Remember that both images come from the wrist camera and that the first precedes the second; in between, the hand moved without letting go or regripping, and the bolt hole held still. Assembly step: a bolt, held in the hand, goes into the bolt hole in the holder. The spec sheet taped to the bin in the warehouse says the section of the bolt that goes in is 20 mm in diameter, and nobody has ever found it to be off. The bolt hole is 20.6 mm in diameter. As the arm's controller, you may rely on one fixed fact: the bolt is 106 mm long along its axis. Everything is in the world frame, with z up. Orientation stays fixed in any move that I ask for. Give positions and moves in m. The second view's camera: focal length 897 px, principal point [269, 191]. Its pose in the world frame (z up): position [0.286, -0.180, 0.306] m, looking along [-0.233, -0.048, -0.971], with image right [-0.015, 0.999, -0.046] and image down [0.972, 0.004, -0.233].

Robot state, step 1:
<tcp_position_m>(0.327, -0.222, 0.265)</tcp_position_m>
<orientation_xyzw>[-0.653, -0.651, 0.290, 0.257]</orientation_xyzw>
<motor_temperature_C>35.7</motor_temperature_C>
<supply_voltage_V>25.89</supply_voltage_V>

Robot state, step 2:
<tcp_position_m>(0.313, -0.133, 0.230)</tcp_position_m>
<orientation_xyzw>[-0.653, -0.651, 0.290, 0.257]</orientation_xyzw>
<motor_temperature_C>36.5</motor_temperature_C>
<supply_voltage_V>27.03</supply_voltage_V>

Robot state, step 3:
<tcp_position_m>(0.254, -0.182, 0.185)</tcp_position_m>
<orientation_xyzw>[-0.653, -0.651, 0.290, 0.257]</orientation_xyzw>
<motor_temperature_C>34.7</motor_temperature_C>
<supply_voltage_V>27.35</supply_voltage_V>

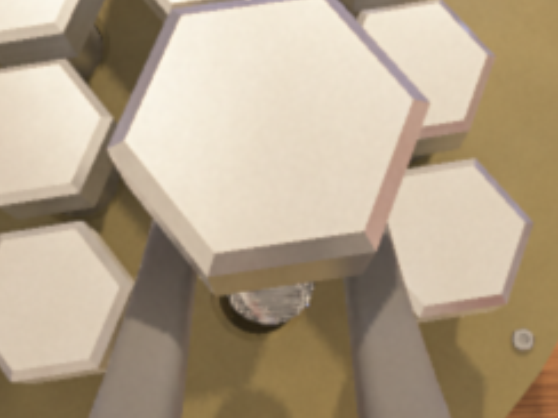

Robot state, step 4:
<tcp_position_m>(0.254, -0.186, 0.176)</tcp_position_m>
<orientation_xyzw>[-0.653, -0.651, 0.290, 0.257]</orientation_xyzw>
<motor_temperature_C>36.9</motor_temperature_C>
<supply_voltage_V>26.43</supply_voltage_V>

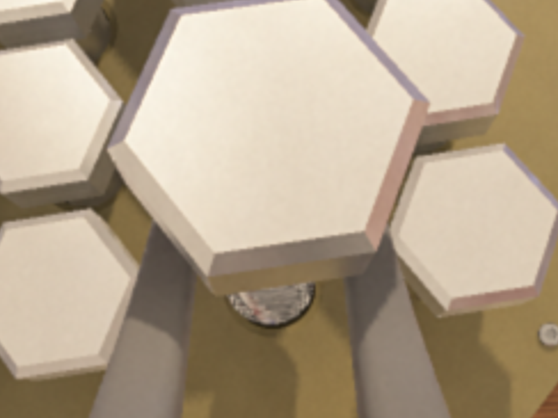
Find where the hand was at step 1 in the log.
(0.327, -0.222, 0.265)
